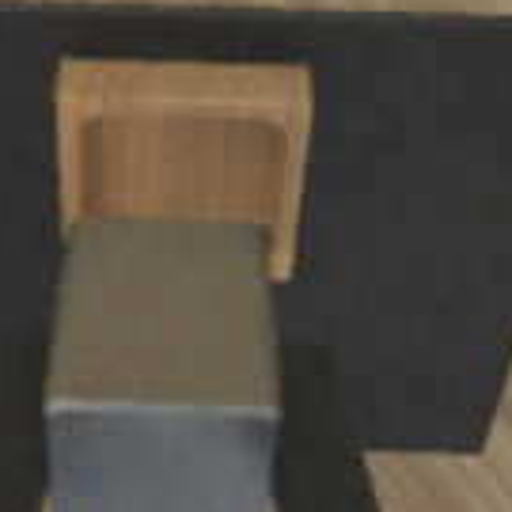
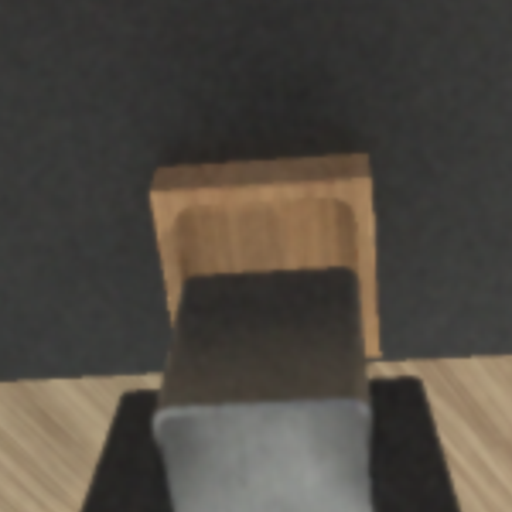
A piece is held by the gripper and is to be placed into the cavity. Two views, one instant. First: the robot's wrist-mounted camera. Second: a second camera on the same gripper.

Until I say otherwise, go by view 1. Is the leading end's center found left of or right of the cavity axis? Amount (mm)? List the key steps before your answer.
Leading end at (166, 284), cavity at (180, 196)
Gap along the axis ≈ 14.7 mm
Pushed straight in, it lands at (169, 197)
Its miss has a component of 11.2 px left
Scale that way ≈ 7.97 px/mm
Offset = 11.2 / 7.97 = 1.4 mm
Answer: left, 1.4 mm
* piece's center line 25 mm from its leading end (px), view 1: (160, 479)
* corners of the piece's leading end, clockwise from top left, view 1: (72, 215), (264, 221), (251, 347), (78, 341)
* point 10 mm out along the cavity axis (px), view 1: (179, 253)
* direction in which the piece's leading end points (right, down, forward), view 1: [0.02, -0.60, 0.80]
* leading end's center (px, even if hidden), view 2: (276, 340)
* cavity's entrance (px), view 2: (269, 279)
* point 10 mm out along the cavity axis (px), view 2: (267, 321)
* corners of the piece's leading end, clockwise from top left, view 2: (184, 276), (353, 266), (361, 399), (205, 407)
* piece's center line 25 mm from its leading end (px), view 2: (269, 488)
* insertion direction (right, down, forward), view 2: [0.03, -0.45, 0.89]
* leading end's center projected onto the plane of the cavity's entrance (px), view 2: (279, 276)
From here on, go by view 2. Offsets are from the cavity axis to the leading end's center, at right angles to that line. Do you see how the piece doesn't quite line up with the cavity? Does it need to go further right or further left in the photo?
It needs to go further left.
